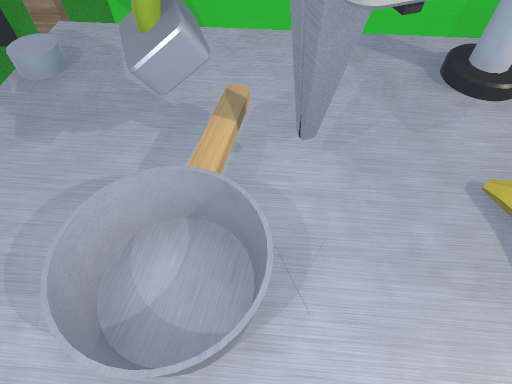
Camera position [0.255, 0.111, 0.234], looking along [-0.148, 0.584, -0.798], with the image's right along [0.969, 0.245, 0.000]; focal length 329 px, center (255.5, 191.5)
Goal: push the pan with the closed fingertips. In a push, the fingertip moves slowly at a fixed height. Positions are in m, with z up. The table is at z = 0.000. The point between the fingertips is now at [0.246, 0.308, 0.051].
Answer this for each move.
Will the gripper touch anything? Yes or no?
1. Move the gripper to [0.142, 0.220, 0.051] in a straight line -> Yes
